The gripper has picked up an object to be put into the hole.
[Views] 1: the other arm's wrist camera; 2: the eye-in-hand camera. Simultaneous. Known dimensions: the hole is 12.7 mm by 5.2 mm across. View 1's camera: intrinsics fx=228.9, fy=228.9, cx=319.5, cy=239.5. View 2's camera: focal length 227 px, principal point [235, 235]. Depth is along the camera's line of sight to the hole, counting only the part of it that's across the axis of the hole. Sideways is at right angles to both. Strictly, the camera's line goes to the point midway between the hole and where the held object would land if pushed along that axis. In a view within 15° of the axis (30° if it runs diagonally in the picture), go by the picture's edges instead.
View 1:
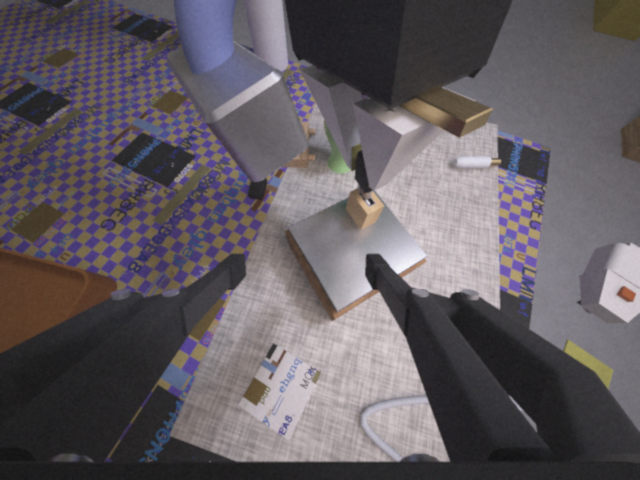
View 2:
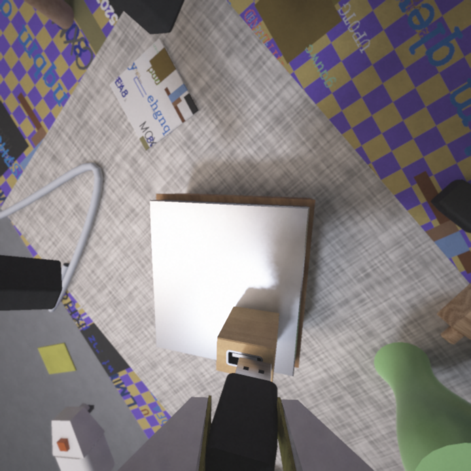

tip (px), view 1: [364, 193]
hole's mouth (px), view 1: [367, 198]
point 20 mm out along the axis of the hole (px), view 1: [373, 181]
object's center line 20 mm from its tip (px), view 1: [366, 175]
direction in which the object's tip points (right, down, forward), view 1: [0.11, 0.38, 0.92]
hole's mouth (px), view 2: [244, 360]
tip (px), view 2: [254, 365]
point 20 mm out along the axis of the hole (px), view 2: [230, 408]
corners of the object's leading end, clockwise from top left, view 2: [239, 356], [271, 363], [270, 374], [238, 367]
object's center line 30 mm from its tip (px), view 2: [242, 445]
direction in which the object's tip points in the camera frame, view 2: [0.18, -0.07, 0.98]
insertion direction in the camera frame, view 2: [0.24, -0.18, 0.95]
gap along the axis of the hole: 0.14 cm
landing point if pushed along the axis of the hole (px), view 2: [255, 363]
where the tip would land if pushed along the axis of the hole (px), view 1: [363, 194]
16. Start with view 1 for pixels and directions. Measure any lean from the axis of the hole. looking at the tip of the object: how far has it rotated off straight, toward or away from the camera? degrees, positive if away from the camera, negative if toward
+3°
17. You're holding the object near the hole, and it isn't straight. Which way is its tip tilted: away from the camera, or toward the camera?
away
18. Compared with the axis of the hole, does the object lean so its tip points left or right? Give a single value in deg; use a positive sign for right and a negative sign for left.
7
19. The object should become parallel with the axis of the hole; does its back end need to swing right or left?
right
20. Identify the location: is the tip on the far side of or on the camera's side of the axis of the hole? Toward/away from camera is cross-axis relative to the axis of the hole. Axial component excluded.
far side
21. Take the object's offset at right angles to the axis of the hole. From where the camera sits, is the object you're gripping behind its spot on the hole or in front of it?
Behind
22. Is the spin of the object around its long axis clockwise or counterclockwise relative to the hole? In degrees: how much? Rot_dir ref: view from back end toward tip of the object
clockwise, 3°
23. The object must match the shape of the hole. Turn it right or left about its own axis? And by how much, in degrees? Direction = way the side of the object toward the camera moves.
right, 3°
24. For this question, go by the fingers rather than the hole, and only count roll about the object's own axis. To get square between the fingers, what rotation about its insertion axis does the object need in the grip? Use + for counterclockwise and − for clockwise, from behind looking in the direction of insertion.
4°
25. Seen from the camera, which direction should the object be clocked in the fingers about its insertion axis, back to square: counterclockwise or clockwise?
counterclockwise
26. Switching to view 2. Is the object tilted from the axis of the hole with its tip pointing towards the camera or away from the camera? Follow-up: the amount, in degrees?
away, 7°
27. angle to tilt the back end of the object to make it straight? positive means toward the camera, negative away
-7°
